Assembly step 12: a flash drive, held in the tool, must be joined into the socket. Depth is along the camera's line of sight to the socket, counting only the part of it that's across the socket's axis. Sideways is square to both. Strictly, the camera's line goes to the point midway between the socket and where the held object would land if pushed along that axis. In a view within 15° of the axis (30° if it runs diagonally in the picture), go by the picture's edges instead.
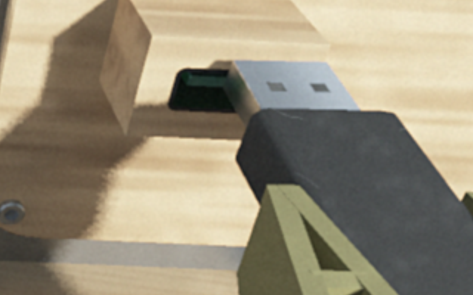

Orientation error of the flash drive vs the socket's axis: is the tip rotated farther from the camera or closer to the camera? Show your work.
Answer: Tip at x=274, y=74
30 mm back along its center line: x=383, y=246
If it were straight, that would be at x=387, y=223
The difference has a component of 20.7 px farther from the camera
At about 7.15 px/mm, that's 20.7 / 7.15 = 2.9 mm
Its rear end leans asin(2.9 / 30) = 6° that way, so its tip points closer to the camera
So: closer
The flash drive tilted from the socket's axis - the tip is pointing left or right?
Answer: right
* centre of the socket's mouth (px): x=225, y=91
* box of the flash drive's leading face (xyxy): [221, 58, 327, 89]
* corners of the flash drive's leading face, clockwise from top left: x=232, y=58, x=327, y=60, x=314, y=89, x=221, y=87
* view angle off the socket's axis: 38°
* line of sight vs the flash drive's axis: 44°
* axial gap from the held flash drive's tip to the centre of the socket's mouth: 1.6 mm
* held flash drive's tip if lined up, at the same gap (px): x=229, y=97
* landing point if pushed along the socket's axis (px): x=269, y=68
